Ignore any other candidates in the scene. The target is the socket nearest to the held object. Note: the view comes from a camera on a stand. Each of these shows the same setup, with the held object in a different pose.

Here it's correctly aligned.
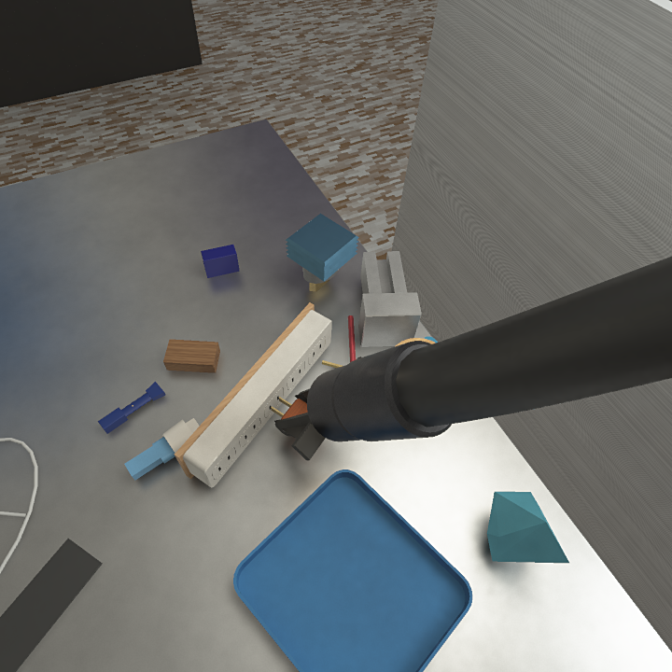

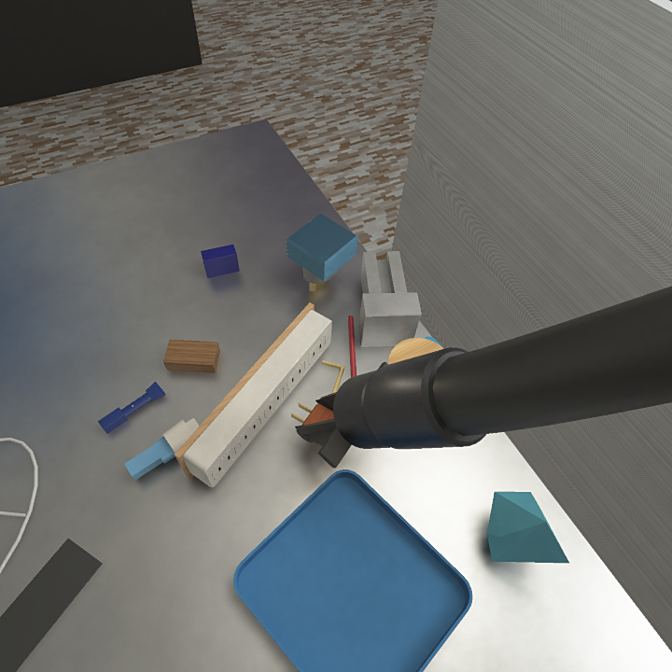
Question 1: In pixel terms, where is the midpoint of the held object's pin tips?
(294, 409)
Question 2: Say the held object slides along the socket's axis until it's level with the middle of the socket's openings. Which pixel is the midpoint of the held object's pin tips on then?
(276, 397)
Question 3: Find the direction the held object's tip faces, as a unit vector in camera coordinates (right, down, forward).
[-0.86, -0.43, 0.28]
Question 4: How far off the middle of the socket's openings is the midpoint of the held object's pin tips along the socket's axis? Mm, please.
22.4 mm

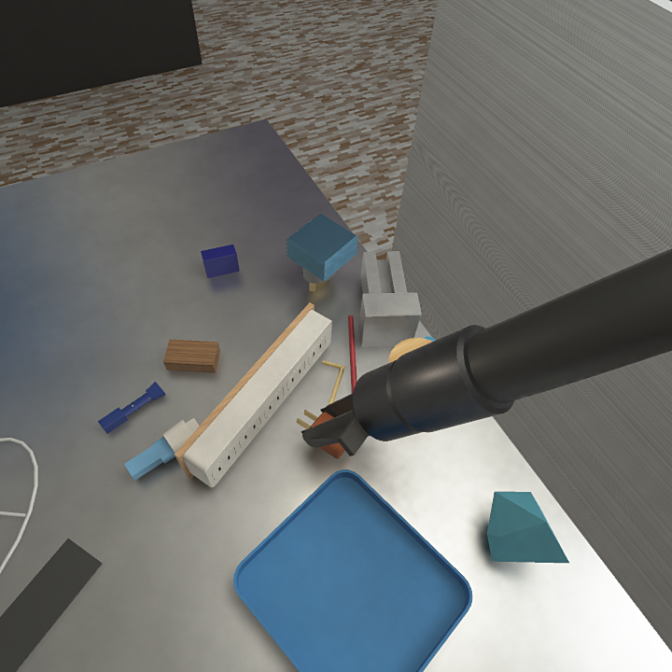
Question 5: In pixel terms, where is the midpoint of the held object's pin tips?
(300, 415)
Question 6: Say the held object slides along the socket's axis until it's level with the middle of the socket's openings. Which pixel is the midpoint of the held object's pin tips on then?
(276, 400)
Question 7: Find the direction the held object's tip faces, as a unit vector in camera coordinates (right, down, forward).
[-0.84, -0.47, 0.28]
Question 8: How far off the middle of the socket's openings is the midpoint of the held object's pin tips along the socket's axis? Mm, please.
29.5 mm
